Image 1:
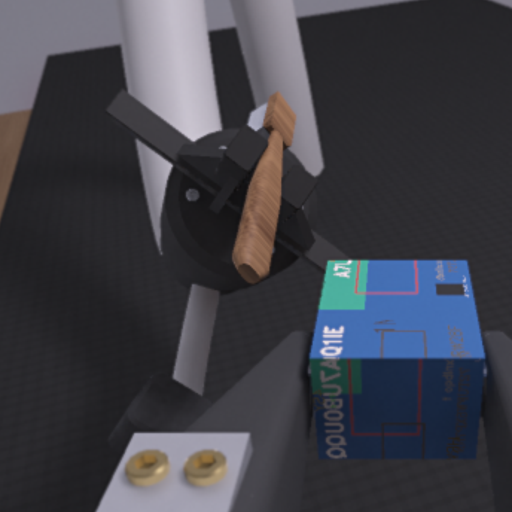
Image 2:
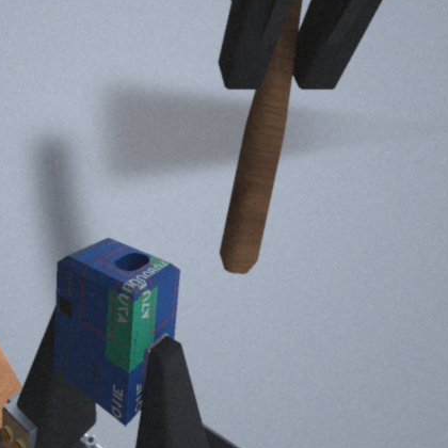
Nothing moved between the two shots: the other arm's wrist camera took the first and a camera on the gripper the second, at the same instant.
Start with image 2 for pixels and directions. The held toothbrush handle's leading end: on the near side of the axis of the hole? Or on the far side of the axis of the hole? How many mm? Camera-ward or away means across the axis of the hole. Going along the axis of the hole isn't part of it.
near side, 15.4 mm
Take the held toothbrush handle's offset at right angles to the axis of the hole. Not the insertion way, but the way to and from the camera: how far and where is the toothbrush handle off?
15.4 mm too close to the camera
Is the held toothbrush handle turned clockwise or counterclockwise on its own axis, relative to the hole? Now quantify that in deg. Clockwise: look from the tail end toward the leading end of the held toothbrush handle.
clockwise, 30.8 degrees
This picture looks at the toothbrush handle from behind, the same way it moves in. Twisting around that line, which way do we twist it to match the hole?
Counterclockwise.
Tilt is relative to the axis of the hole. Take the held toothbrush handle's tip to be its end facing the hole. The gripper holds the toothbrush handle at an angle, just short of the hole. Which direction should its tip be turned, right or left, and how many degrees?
Right, 6.1 degrees
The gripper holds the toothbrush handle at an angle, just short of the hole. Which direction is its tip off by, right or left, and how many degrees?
Left, 6.1 degrees
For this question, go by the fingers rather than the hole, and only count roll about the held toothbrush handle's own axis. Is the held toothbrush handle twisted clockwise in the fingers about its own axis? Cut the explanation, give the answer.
no
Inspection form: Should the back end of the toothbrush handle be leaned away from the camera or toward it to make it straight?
The back end should be leaned 6.8° toward the camera.
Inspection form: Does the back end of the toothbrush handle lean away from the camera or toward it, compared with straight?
The back end leans 6.8° away from the camera.
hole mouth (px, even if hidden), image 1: [380, 295]
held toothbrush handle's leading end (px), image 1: [248, 273]
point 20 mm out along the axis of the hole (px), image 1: [382, 258]
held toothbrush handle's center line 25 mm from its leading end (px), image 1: [259, 220]
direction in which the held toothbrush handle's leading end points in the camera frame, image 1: [0.04, 0.68, -0.73]
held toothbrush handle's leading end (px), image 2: [235, 270]
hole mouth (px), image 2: [132, 261]
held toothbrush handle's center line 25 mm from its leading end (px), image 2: [254, 180]
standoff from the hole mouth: 9.6 mm
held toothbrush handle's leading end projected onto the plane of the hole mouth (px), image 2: [231, 303]
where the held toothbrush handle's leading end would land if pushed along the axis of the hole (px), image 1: [241, 291]
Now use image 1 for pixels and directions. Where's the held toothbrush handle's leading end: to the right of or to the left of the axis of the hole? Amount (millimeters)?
left, 33.1 mm
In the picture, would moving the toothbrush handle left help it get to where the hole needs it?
No
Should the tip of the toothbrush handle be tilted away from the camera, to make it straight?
No
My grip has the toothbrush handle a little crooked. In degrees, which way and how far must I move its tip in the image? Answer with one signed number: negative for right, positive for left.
4.3°
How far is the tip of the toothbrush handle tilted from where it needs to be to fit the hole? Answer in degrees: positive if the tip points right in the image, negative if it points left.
+4.3°
